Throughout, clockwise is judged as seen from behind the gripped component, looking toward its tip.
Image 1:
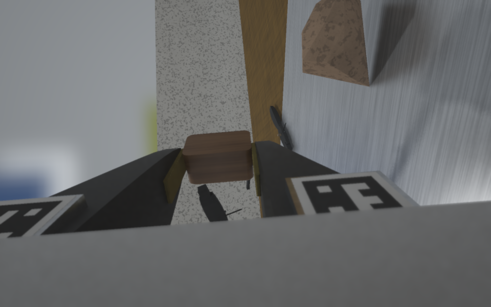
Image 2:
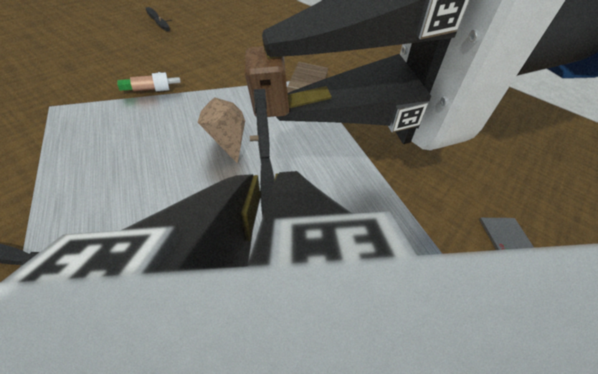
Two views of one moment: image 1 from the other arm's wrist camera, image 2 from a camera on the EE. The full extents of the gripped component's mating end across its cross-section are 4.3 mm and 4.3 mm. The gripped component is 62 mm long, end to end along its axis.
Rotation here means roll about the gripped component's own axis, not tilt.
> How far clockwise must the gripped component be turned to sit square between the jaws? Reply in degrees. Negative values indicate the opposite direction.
-10
